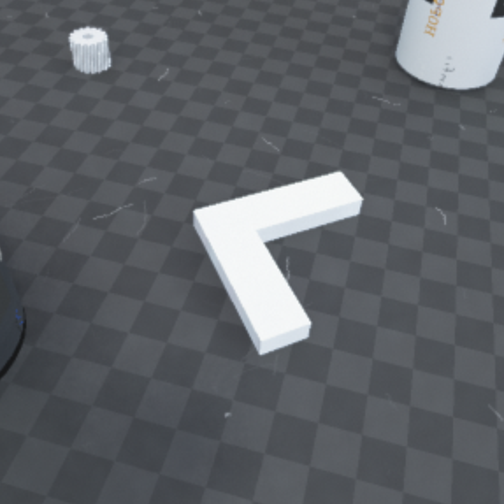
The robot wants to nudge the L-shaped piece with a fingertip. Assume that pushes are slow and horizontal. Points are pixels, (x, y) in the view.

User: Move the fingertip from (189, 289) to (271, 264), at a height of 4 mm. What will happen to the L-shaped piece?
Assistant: It slides, and turns counterclockwise by about 10° (seen from above).
